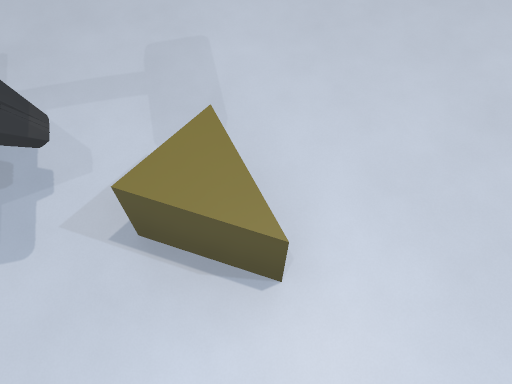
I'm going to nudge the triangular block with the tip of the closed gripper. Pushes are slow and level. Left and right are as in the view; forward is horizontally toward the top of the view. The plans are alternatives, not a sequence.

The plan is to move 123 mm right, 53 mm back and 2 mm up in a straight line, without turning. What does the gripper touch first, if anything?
The triangular block

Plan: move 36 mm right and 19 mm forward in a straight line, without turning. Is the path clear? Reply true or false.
true

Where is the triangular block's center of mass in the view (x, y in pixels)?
(207, 201)

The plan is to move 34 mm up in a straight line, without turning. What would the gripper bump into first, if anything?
Nothing

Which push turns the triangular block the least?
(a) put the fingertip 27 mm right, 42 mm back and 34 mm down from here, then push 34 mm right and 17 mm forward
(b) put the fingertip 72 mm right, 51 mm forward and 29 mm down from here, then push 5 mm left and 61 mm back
(b)
